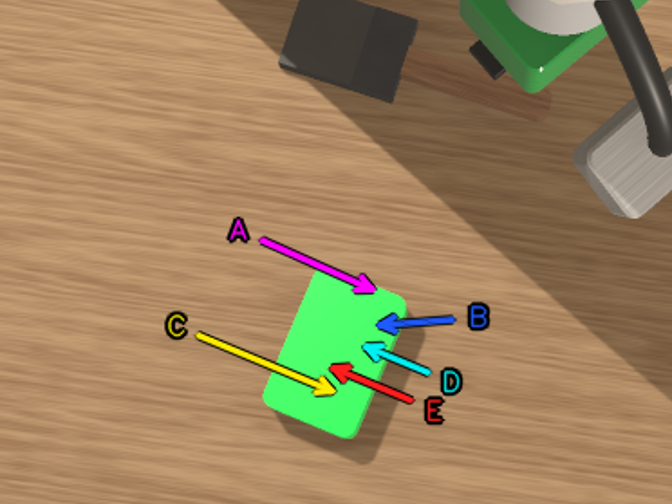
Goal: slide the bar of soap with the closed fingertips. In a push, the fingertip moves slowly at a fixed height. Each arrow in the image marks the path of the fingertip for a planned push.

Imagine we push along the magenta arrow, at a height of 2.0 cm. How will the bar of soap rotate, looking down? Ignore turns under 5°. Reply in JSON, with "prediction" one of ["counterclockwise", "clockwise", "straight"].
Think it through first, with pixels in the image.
The push goes from (262, 240) to (371, 289).
In the image, it goes mostly right.
The center of mass is at (336, 353).
The push's line passes above the center of mass.
Pushing right, above the center of mass, turns it clockwise.
Answer: {"prediction": "clockwise"}
